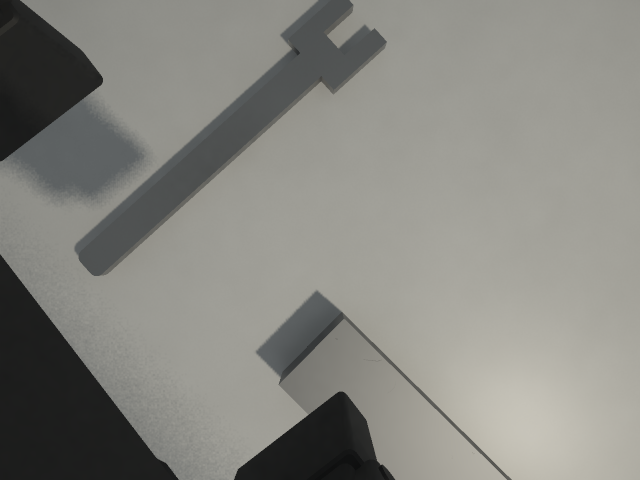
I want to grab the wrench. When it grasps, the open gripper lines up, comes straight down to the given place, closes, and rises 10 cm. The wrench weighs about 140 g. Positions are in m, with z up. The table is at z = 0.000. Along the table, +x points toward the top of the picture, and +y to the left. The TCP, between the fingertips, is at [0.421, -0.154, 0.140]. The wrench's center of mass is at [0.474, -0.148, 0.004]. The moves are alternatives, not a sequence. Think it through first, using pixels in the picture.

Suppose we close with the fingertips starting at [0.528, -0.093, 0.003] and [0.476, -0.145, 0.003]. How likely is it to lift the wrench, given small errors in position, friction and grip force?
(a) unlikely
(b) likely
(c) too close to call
Open fingertips: [111, 7] and [232, 127]
Their height above the table: 0.003 m
Way in: a finger hits the wrench at [212, 149].
Answer: a

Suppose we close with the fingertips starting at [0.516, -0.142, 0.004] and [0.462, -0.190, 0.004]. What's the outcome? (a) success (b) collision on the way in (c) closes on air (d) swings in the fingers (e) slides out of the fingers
Open fingertips: [223, 33] and [338, 161]
Their height above the table: 0.004 m
Way in: clear.
The fingers overlap it by 0.004 m from their tips.
Width at the pads: 0.012 m
Once gripped, the pads press on it head-on.
Weight: about 140 g
Center of mass: [239, 132], 0.024 m horizontally from the middle of where it's gripped
The pads can hold that.
Answer: a

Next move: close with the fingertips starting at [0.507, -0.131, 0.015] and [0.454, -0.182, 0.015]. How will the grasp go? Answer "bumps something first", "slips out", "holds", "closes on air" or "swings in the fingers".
Open fingertips: [193, 47] and [318, 177]
Their height above the table: 0.015 m
Way in: clear.
Between the pads: nothing. They close 0.007 m short of it.
Answer: closes on air

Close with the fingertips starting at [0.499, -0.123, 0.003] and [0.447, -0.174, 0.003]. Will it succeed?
Open fingertips: [180, 75] and [301, 195]
Their height above the table: 0.003 m
Way in: clear.
The fingers overlap it by 0.004 m from their tips.
Width at the pads: 0.013 m
Once gripped, the pads press on it head-on.
Weight: about 140 g
Center of mass: [239, 132], 0.001 m horizontally from the middle of where it's gripped
The pads can hold that.
Answer: Yes.

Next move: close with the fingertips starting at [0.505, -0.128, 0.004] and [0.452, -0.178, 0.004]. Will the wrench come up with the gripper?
Open fingertips: [191, 59] and [309, 183]
Their height above the table: 0.004 m
Way in: clear.
The fingers overlap it by 0.003 m from their tips.
Width at the pads: 0.013 m
Once gripped, the pads press on it head-on.
Weight: about 140 g
Center of mass: [239, 132], 0.006 m horizontally from the middle of where it's gripped
The pads can hold that.
Answer: Yes.

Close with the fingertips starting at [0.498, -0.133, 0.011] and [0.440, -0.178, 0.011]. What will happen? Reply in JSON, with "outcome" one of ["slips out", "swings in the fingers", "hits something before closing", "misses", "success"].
Open fingertips: [201, 72] and [309, 211]
Their height above the table: 0.011 m
Way in: clear.
Between the pads: nothing. They close 0.003 m short of it.
Answer: {"outcome": "misses"}
